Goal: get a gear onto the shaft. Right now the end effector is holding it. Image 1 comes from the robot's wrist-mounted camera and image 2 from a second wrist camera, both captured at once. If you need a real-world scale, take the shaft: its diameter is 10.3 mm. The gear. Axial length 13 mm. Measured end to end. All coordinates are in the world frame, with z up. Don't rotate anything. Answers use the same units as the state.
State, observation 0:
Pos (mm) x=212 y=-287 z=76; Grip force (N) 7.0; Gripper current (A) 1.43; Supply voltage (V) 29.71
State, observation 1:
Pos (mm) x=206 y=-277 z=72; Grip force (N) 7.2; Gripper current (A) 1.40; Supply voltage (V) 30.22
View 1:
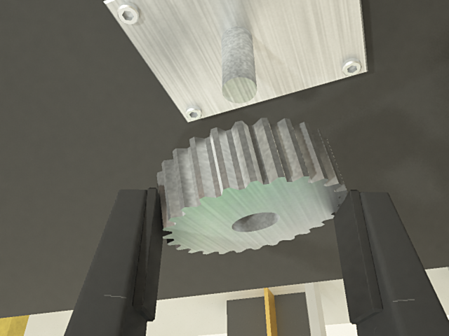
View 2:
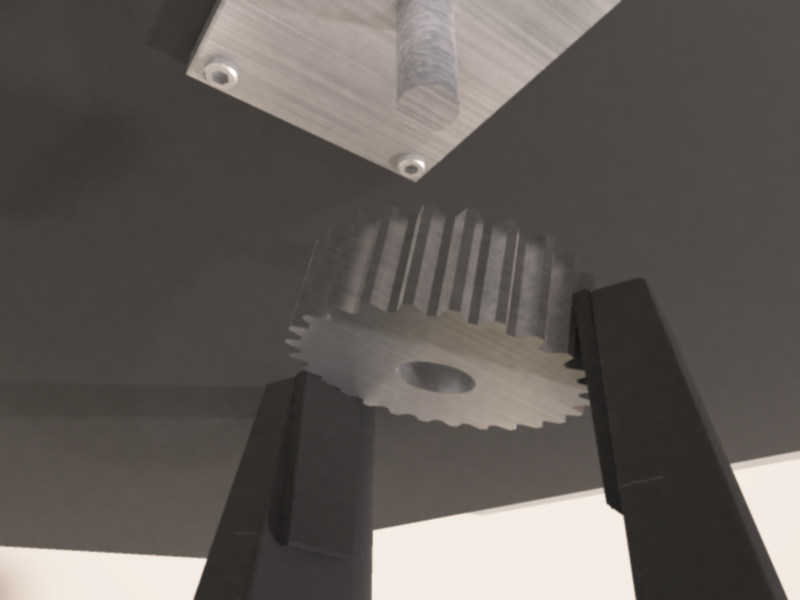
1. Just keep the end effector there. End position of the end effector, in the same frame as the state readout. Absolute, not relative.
x=206 y=-277 z=72
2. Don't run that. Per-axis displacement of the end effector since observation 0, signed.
x=-6 y=10 z=-4
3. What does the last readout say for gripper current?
1.40 A
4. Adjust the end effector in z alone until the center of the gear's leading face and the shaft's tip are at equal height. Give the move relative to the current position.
x=0 y=0 z=-32
